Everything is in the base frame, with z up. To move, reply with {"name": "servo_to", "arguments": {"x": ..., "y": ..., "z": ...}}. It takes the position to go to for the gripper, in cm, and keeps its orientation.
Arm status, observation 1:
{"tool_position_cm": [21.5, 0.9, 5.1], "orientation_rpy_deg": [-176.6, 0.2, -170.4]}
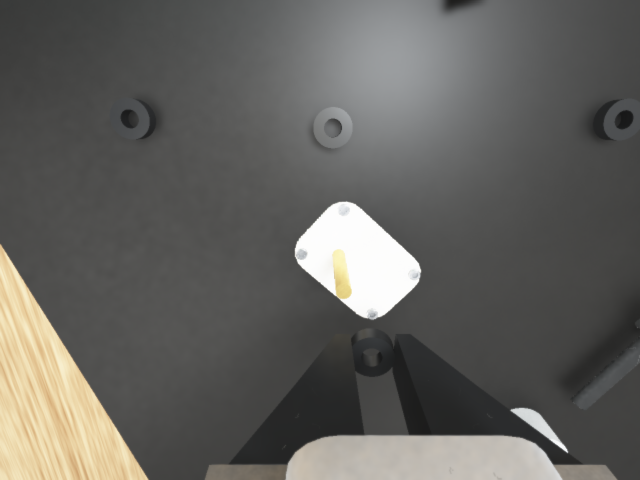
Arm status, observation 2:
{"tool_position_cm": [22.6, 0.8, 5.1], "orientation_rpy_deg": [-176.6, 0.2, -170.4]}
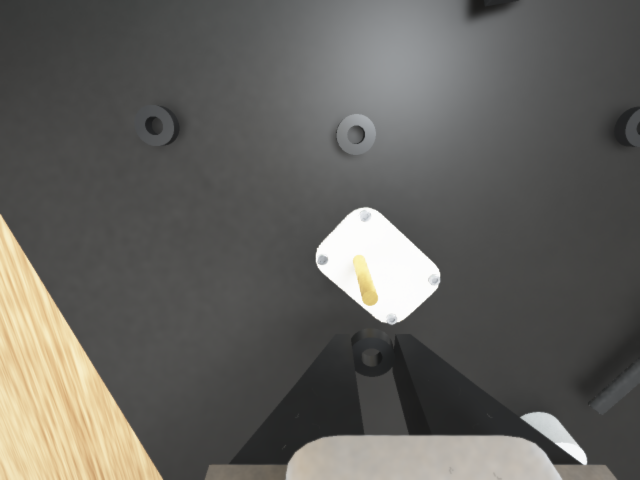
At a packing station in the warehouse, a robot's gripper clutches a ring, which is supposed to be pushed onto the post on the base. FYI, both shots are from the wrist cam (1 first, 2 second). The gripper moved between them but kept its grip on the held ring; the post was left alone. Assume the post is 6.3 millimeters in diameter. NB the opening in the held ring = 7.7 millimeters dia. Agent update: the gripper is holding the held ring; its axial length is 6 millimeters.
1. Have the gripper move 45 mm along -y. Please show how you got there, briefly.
Now at [22.6, 0.8, 5.1]
Move by [0.0, -4.5, 0.0]
x: 22.6 + 0.0 = 22.6
y: 0.8 - 4.5 = -3.7
z: 5.1 + 0.0 = 5.1
=> {"name": "servo_to", "arguments": {"x": 22.6, "y": -3.7, "z": 5.1}}
